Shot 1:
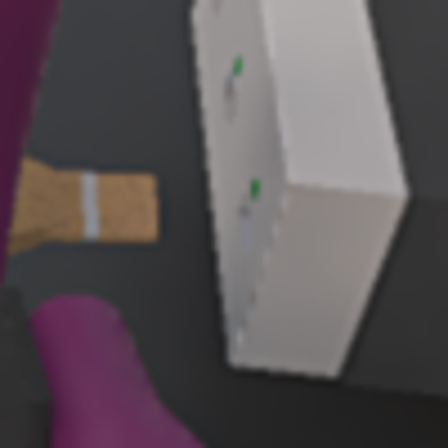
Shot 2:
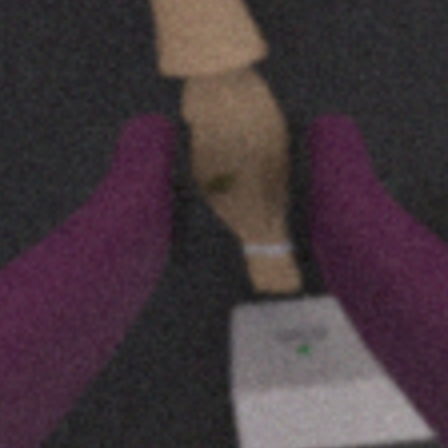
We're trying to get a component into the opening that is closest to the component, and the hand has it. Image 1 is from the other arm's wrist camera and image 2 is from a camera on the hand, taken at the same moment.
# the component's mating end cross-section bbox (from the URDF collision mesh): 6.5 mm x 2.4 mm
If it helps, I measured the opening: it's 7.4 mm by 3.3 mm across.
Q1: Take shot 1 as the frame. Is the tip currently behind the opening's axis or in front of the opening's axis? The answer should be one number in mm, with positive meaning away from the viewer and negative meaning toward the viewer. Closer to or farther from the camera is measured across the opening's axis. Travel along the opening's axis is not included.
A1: -3.7
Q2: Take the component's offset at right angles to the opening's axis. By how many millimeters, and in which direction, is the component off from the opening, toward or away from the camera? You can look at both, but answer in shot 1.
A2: 3.7 mm toward the camera
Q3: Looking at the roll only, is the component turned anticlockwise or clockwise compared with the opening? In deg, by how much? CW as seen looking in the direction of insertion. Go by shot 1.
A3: clockwise, 30°
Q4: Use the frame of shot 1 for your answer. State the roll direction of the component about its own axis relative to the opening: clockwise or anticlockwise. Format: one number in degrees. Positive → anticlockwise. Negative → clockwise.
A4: -30
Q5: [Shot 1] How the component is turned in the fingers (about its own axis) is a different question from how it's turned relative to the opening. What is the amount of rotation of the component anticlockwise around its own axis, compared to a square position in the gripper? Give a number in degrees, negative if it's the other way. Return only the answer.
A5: -29
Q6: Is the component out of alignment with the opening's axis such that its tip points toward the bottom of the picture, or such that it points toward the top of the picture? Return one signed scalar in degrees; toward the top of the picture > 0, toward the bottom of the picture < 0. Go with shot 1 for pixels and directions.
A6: 5
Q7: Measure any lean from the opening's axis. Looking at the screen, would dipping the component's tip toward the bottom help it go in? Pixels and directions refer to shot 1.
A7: Yes
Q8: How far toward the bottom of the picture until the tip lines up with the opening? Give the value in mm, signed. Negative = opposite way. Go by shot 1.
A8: 0.5
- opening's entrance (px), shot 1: (245, 224)
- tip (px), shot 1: (152, 208)
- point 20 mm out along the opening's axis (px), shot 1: (40, 201)
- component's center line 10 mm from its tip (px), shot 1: (49, 206)
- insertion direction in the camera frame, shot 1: [0.99, 0.11, 0.01]
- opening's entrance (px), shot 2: (302, 334)
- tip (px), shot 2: (277, 286)
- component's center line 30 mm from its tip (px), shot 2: (218, 80)
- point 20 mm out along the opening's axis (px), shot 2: (288, 206)
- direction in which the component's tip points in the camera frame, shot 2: [0.25, 0.89, 0.37]
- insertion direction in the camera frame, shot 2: [0.11, 0.92, 0.38]
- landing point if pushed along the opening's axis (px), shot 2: (284, 346)
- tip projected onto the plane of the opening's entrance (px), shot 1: (254, 220)
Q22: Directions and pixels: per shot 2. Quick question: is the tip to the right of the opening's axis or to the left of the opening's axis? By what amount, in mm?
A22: left, 2.6 mm
